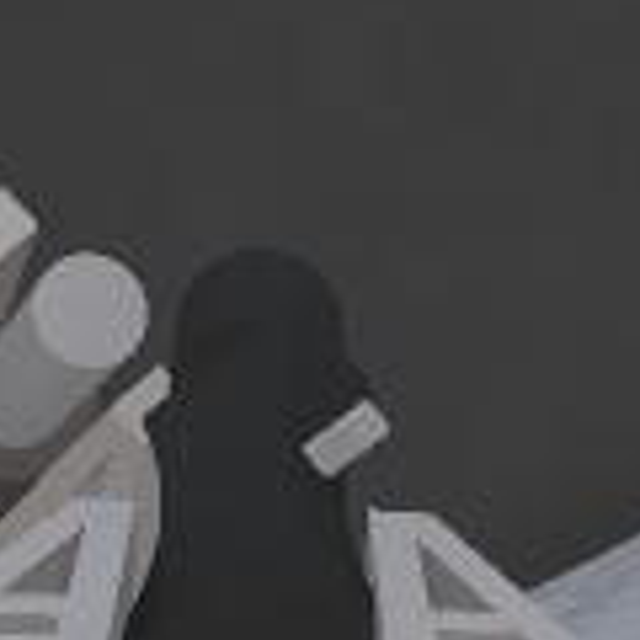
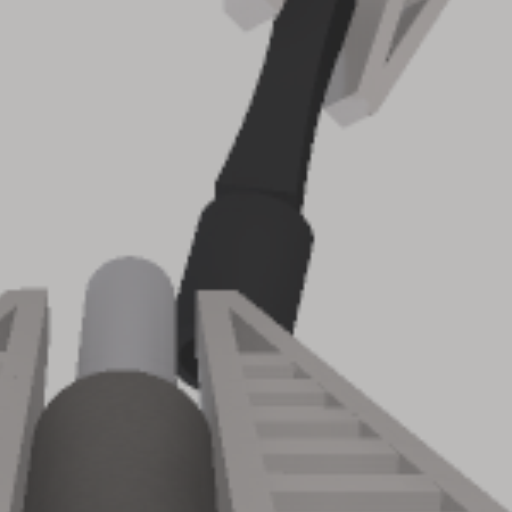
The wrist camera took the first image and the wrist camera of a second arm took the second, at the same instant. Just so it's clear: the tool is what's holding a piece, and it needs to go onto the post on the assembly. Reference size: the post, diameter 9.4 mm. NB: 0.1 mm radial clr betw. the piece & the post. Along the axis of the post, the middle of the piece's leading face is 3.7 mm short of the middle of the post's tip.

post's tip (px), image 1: (90, 310)
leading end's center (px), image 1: (260, 328)
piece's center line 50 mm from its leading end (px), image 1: (251, 554)
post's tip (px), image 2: (130, 298)
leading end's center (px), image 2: (222, 363)
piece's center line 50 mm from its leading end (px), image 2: (302, 49)
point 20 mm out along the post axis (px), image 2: (133, 237)
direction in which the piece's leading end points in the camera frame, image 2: [-0.22, 0.78, -0.59]
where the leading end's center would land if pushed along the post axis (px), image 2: (223, 377)
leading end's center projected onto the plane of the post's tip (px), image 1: (248, 337)
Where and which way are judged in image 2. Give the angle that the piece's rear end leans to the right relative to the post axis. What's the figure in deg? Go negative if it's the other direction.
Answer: 13
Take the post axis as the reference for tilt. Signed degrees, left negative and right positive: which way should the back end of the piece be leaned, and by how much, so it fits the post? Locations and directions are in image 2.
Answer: -13°
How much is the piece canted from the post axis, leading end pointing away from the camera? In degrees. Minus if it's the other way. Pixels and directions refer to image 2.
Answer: 31
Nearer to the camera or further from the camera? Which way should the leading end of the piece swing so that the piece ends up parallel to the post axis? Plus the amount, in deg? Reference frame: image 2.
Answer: nearer, 31°
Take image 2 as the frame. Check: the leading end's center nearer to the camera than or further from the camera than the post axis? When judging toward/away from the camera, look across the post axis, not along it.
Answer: further
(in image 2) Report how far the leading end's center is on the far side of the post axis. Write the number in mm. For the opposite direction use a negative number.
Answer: 9.1
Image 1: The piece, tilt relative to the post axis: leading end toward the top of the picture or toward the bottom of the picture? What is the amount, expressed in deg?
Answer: up, 30°
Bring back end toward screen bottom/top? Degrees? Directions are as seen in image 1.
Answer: Toward screen top, 30°
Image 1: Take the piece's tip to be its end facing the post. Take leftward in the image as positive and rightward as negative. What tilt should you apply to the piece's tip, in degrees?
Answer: 13°
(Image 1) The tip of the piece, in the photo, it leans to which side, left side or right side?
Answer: right
